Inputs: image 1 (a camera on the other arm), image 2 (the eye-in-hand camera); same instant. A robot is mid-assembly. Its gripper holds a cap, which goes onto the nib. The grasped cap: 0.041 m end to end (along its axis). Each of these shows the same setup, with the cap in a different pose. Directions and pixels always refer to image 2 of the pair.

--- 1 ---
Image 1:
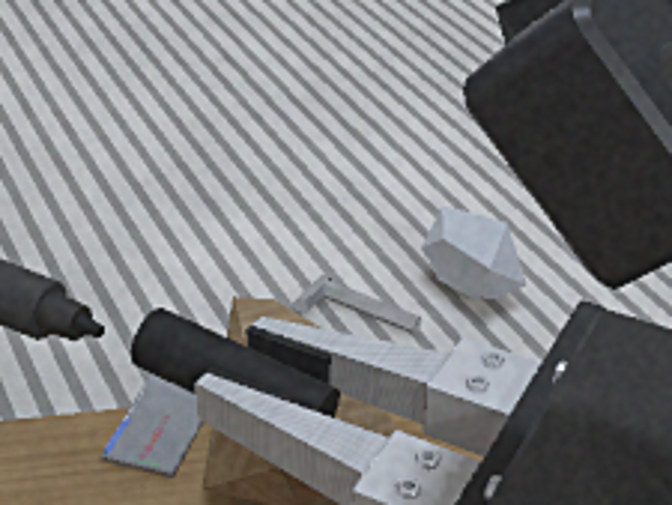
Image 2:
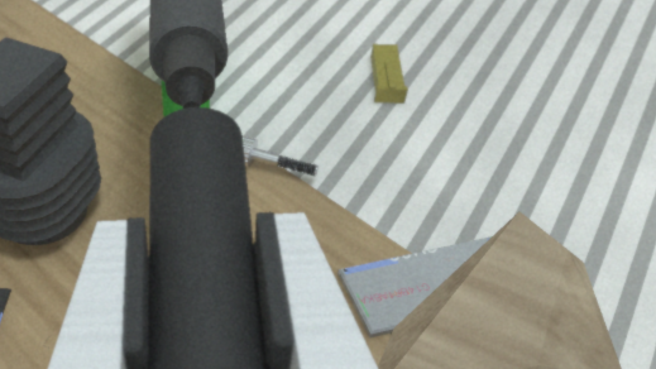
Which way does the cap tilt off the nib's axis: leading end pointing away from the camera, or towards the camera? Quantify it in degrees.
Towards, 4°
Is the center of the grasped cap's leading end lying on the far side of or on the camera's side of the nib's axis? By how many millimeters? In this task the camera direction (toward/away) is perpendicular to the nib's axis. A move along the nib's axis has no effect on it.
Camera's side, 3.6 mm
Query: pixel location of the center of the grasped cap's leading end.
(196, 140)
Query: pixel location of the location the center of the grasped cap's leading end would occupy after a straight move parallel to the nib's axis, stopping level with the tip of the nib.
(193, 89)

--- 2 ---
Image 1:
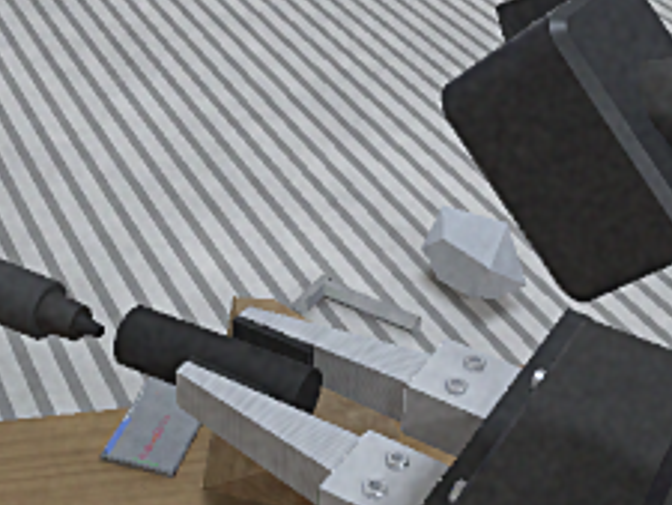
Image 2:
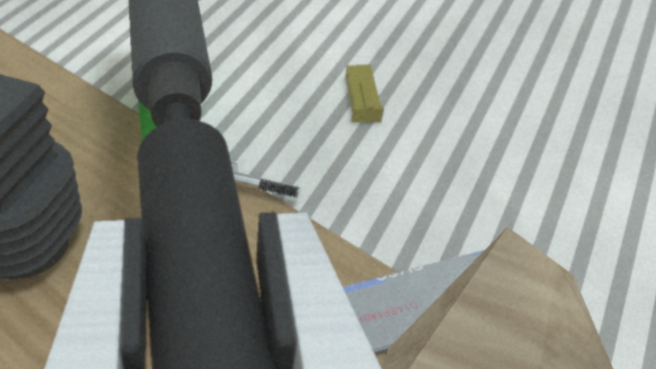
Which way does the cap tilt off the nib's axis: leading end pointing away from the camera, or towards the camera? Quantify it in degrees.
Away, 1°
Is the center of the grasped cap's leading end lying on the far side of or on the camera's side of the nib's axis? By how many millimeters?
Camera's side, 2.4 mm
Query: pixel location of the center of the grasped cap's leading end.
(182, 155)
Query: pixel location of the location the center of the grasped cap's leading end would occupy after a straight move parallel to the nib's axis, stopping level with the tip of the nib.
(178, 122)

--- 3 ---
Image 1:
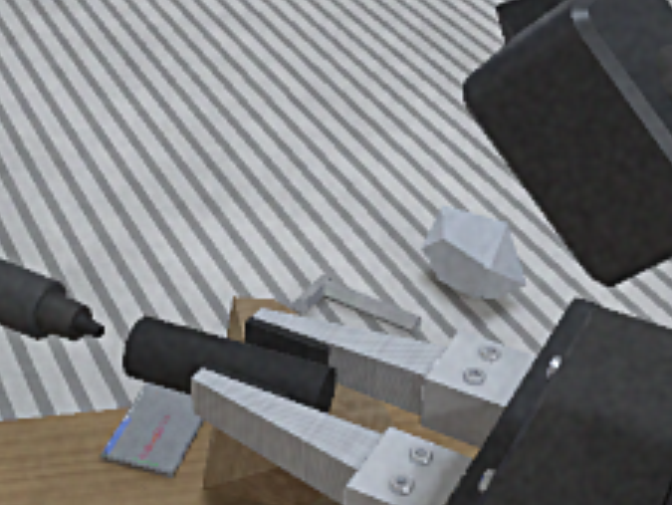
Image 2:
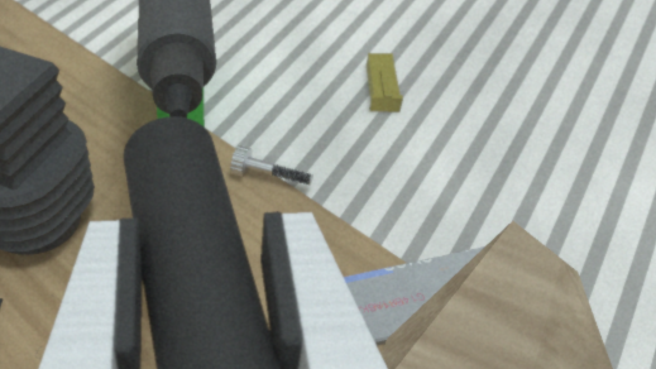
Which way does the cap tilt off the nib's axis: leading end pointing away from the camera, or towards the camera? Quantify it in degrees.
0°
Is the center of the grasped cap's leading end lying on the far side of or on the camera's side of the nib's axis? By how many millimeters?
Camera's side, 1.7 mm
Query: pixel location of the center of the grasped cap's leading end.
(168, 152)
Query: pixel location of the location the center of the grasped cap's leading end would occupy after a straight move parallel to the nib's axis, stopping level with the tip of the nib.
(167, 107)

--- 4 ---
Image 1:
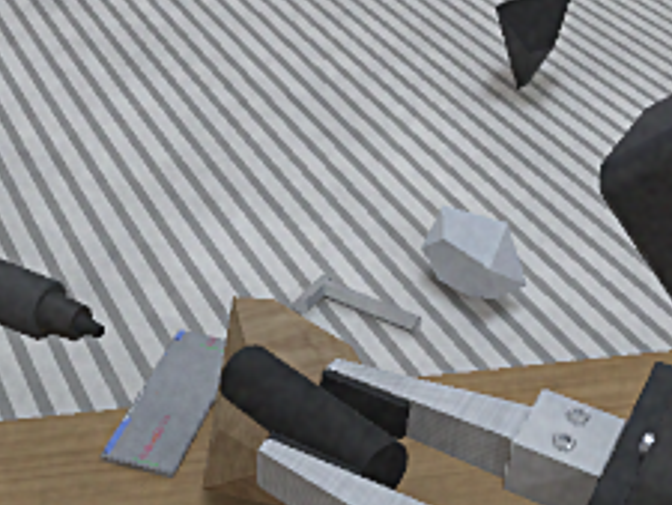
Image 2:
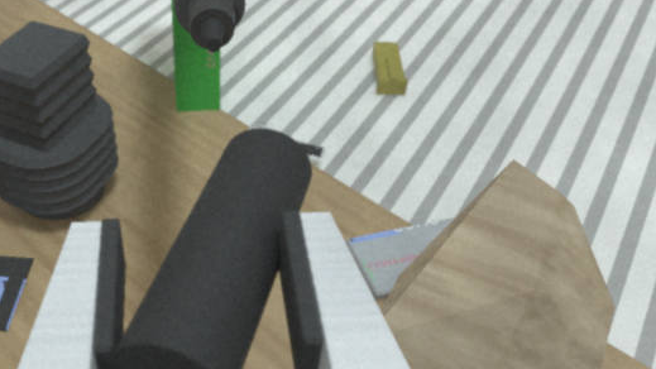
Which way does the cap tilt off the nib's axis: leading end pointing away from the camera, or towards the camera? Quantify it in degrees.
Away, 8°
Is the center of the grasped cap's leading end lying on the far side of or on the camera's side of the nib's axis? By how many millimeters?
Far side, 2.2 mm
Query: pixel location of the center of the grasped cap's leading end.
(267, 166)
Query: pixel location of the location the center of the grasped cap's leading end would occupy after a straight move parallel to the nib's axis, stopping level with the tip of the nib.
(247, 51)
